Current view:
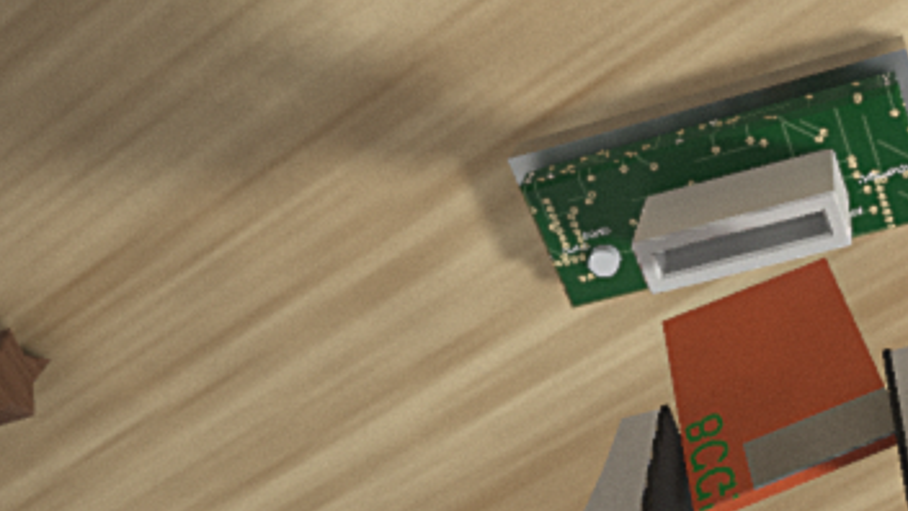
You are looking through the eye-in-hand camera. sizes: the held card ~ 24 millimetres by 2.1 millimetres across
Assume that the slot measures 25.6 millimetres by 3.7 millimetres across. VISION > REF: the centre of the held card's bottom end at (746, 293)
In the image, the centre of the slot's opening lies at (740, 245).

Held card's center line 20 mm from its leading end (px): (778, 397)
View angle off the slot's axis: 32 deg
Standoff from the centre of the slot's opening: 7.4 mm
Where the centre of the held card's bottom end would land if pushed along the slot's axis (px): (748, 263)
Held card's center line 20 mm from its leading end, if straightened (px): (736, 393)
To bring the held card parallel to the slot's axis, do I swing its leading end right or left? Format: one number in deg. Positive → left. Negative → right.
-14
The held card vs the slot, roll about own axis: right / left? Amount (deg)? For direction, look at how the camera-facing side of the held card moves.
0 deg
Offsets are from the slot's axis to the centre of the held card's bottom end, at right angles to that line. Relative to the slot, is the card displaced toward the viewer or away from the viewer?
Away from the viewer
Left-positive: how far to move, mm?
1.5 mm
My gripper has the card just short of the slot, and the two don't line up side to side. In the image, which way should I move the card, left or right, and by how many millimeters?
Left, 1.5 mm
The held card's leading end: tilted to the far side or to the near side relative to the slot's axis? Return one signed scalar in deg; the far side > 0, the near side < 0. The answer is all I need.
-1
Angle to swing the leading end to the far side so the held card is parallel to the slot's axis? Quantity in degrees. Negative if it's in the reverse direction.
+1
